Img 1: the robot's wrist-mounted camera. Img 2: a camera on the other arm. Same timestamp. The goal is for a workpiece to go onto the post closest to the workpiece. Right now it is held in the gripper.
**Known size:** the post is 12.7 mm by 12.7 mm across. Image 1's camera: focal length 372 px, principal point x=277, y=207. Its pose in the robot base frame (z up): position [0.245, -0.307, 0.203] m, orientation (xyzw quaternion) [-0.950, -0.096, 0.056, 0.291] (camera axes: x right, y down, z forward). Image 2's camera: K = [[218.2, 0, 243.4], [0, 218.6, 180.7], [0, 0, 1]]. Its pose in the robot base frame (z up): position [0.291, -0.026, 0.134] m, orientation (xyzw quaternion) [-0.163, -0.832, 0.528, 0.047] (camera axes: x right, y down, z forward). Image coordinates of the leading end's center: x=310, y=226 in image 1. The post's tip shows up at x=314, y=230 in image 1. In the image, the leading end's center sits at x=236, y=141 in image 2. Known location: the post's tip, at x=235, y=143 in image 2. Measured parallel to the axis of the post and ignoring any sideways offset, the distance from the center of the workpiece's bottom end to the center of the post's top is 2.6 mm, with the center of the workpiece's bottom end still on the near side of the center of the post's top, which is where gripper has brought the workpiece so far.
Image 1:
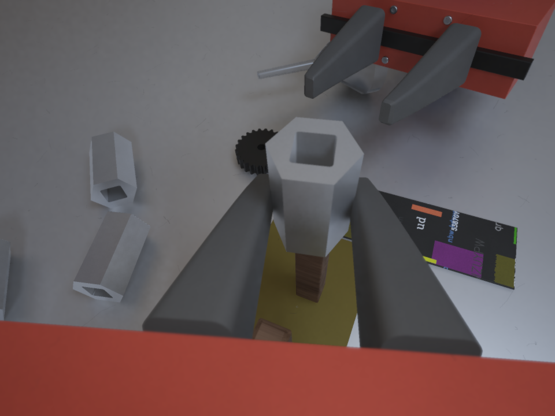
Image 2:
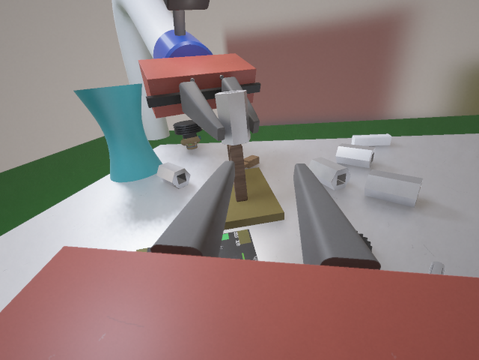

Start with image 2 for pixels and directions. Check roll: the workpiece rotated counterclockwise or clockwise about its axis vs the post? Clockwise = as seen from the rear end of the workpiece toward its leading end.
counterclockwise

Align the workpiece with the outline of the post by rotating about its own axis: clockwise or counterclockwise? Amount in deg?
clockwise, 12 degrees

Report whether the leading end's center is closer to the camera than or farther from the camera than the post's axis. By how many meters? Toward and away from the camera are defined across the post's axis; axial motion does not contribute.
0.000 m

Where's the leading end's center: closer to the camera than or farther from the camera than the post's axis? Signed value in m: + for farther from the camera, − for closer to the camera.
0.000
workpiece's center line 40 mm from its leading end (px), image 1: x=313, y=159
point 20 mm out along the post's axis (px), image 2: x=232, y=123
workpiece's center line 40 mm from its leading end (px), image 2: x=231, y=97
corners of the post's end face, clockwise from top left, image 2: x=229, y=143, x=239, y=141, x=241, y=144, x=230, y=146
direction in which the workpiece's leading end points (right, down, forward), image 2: [0.09, 0.89, 0.44]
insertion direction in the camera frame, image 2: [0.09, 0.89, 0.44]
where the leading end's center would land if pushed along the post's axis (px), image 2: x=236, y=143
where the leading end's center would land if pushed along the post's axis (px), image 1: x=310, y=229
